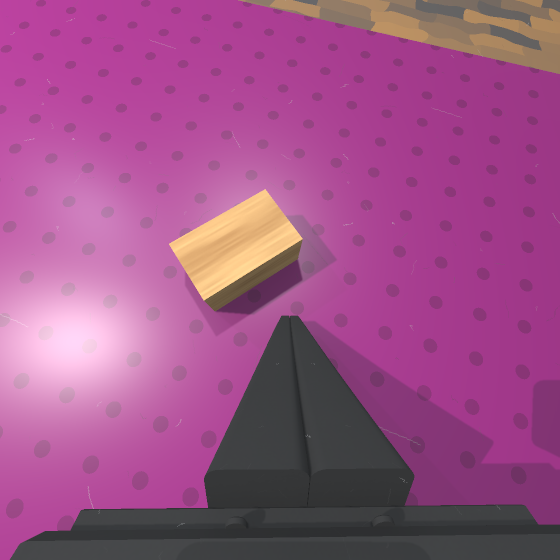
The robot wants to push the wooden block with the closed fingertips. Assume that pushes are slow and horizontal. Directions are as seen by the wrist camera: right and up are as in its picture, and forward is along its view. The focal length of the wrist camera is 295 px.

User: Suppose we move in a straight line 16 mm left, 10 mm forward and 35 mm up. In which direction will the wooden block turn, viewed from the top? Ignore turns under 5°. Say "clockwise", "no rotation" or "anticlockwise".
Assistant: anticlockwise
